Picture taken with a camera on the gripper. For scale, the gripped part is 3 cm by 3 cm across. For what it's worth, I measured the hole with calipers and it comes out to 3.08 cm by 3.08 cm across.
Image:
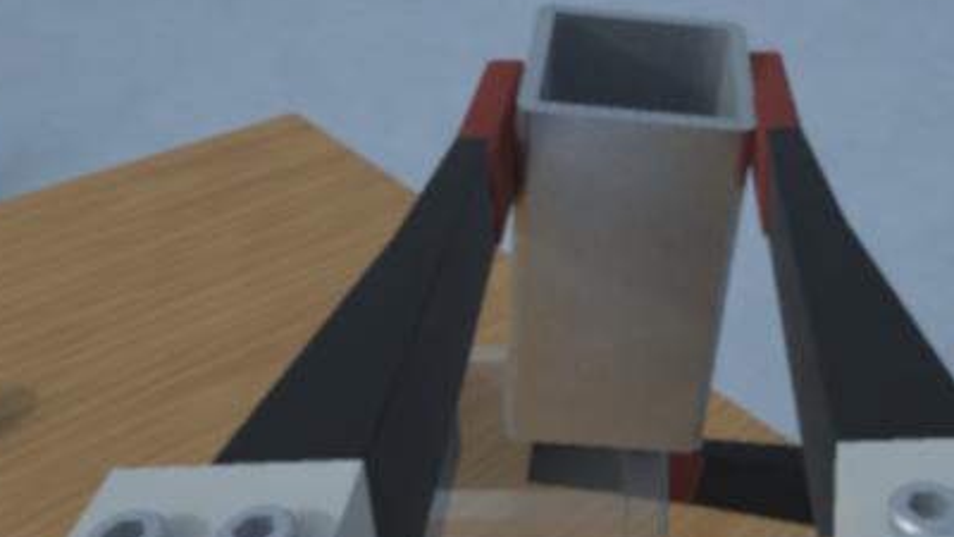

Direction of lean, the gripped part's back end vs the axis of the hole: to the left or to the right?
right
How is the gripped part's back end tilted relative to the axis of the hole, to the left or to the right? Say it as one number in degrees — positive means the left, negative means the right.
-5
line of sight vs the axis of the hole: 49 deg
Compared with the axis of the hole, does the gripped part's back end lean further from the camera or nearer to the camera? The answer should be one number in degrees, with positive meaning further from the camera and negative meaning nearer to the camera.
-6
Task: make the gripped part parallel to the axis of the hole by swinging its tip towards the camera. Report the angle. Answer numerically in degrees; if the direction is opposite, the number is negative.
6
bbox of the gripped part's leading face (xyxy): [500, 304, 702, 453]
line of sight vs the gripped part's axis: 46 deg
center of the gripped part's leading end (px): [607, 374]
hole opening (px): [534, 421]
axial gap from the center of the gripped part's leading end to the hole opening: 9.9 mm
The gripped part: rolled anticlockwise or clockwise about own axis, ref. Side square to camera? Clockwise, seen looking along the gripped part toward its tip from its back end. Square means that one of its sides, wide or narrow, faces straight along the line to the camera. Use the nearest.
anticlockwise
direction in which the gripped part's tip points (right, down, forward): [-0.12, 0.85, 0.51]
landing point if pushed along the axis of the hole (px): [607, 422]
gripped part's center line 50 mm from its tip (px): [635, 107]
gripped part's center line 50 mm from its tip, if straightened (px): [605, 89]
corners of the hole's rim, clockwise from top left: [454, 361], [630, 362], [625, 490], [421, 490]
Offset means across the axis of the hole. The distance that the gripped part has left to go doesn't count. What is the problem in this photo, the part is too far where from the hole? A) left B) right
B
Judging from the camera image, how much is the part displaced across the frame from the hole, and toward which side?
11.9 mm toward the right
